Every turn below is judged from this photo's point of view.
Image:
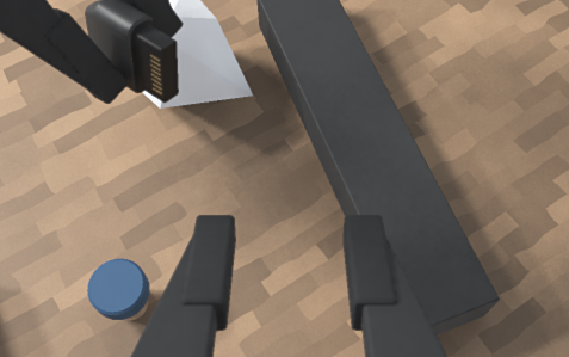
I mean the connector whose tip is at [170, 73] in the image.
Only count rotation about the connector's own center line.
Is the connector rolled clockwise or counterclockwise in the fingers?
clockwise
